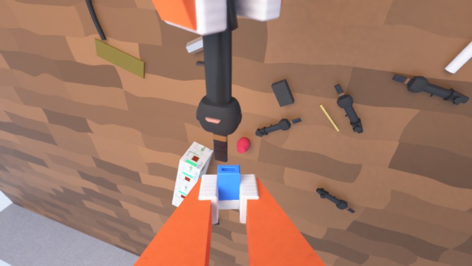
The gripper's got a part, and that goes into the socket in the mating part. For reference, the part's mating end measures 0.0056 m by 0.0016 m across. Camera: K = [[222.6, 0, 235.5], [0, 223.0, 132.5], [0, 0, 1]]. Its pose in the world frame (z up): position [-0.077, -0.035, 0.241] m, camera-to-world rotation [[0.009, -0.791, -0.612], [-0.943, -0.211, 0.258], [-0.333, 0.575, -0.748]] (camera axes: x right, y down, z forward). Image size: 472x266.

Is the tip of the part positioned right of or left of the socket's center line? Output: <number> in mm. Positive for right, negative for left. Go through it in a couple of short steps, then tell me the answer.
Tip at (220, 159), socket at (228, 169)
Gap along the axis ≈ 5.3 mm
Pushed straight in, it lands at (221, 169)
Its miss has a component of 7.6 px left
Scale that way ≈ 2.44 px/mm
Offset = 7.6 / 2.44 = 3.1 mm
So: -3.1
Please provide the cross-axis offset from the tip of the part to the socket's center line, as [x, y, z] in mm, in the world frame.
[0.0, -2.9, -1.2]
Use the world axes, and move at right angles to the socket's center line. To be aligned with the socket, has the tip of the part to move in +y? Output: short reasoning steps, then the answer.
Move right ≈ 3.1 mm, along [-0.01, -0.92, -0.38]
Move away from the camera ≈ 0.1 mm, along [-0.02, 0.38, -0.92]
y: 3.1 × -0.92 + 0.1 × 0.38 = -2.8 mm
So: no
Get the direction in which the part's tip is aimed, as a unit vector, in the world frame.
[-1.00, 0.00, 0.02]
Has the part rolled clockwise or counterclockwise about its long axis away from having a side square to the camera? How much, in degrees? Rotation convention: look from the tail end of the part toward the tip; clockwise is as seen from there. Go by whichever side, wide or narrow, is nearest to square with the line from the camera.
23° clockwise
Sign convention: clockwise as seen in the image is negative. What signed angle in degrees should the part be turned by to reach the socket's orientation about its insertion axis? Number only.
20
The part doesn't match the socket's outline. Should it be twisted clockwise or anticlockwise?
anticlockwise
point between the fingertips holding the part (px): (225, 20)
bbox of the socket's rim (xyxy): [221, 167, 235, 170]
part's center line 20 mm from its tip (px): (219, 116)
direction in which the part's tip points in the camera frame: [-0.02, 0.80, 0.59]
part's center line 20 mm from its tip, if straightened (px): (219, 116)
